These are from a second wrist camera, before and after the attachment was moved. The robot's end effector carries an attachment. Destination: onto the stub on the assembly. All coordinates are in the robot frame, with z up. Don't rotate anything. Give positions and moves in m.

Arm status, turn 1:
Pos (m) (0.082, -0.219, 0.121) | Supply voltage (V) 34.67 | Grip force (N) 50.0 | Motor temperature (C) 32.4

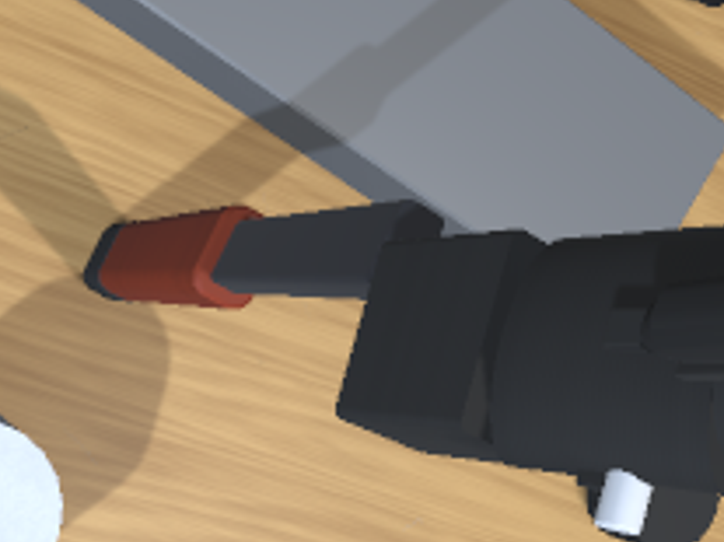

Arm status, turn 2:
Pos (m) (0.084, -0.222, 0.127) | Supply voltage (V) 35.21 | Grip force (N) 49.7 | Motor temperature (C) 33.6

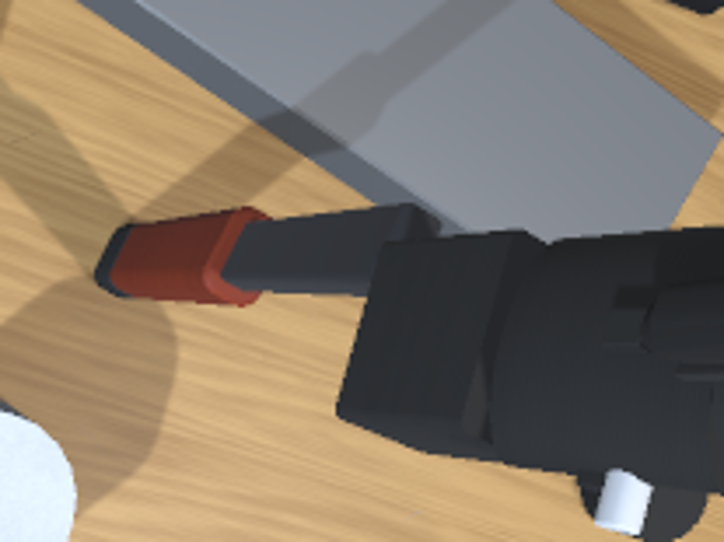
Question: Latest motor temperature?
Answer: 33.6 C
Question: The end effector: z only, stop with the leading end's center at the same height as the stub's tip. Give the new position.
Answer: (0.084, -0.222, 0.119)
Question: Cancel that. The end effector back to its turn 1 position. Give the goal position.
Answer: (0.082, -0.219, 0.121)
